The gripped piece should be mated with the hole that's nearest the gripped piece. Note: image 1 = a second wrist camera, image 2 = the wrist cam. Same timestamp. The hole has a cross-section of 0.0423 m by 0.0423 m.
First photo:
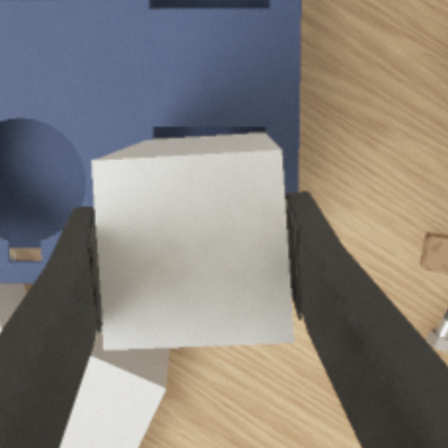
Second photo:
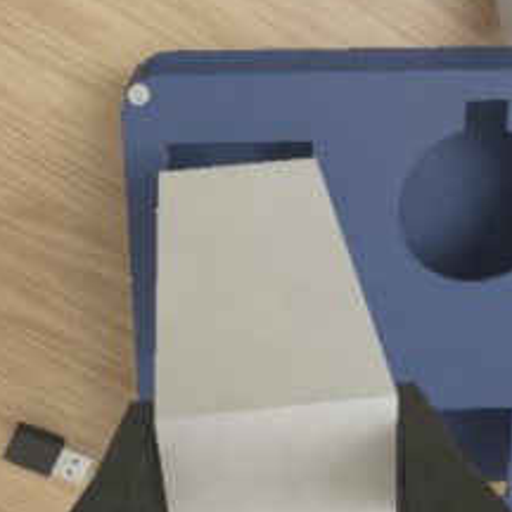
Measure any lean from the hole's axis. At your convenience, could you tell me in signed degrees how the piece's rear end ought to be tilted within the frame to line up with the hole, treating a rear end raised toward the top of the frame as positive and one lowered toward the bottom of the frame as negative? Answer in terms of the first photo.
-8.5°
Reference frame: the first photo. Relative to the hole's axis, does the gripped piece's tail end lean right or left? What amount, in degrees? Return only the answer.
left, 2.6 deg
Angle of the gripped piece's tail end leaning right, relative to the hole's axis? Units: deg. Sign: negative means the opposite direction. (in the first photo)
-2.6
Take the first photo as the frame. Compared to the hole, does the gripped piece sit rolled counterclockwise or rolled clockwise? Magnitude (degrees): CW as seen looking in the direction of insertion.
counterclockwise, 3.7 deg
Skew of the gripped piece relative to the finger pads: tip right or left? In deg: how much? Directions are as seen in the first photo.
right, 3.5 deg
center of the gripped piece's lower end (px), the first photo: (209, 195)
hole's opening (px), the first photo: (209, 181)
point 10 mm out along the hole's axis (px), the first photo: (209, 188)
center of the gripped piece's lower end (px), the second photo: (242, 234)
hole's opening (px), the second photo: (241, 211)
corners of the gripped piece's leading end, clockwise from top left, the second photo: (158, 172), (315, 158), (320, 291), (175, 305)
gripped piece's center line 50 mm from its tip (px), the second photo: (258, 335)
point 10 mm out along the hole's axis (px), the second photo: (241, 222)
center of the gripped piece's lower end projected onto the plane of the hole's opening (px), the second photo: (241, 211)
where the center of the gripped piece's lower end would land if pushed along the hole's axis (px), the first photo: (209, 181)
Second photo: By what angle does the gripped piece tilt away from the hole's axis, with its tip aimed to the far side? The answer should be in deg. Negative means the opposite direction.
-8.6
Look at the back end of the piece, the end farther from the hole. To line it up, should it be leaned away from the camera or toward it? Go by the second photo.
Toward it
